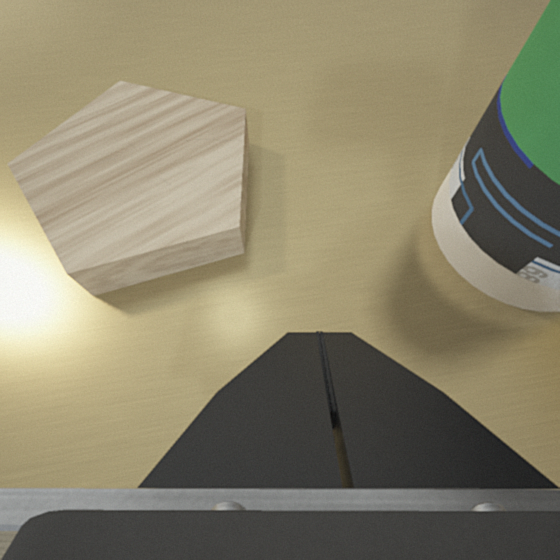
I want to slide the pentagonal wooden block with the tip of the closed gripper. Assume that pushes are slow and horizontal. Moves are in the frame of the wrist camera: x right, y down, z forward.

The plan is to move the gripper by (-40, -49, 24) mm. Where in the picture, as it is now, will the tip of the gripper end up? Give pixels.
(191, 180)

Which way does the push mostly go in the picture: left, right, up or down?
up

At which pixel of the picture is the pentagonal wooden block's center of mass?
(145, 179)

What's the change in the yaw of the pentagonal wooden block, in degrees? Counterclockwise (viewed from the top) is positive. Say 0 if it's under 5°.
8
